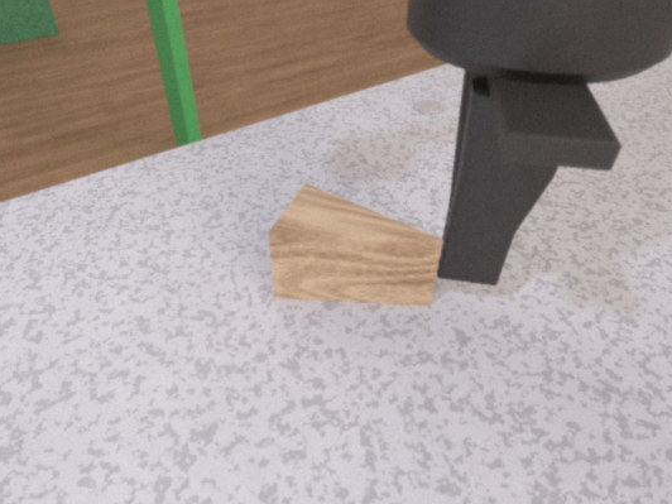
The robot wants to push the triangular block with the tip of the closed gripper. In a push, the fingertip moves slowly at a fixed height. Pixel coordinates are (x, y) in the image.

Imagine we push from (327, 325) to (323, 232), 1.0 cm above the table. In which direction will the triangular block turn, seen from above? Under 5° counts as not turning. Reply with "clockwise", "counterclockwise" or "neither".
clockwise

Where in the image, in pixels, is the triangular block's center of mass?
(336, 251)

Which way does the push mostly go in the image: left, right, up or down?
up
